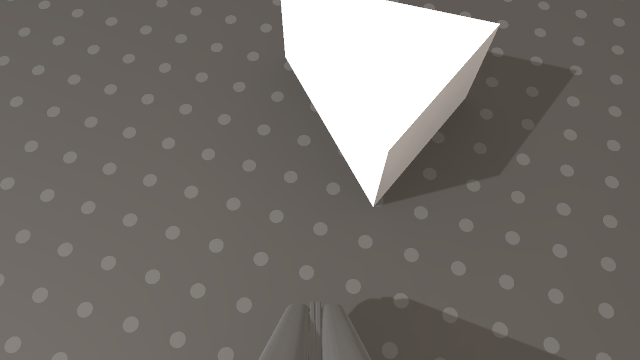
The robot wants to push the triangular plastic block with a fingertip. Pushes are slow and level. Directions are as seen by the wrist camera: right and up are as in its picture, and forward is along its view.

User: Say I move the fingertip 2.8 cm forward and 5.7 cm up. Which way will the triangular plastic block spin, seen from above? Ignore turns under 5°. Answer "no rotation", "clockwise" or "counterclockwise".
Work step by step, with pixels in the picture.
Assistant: The push goes from (315, 323) to (314, 63).
In the picture, it goes mostly up.
The center of mass is at (379, 84). Projected to the push's height, it's at (377, 94).
The push's line passes left of the center of mass.
Pushing up, left of the center of mass, turns it clockwise.
Answer: clockwise
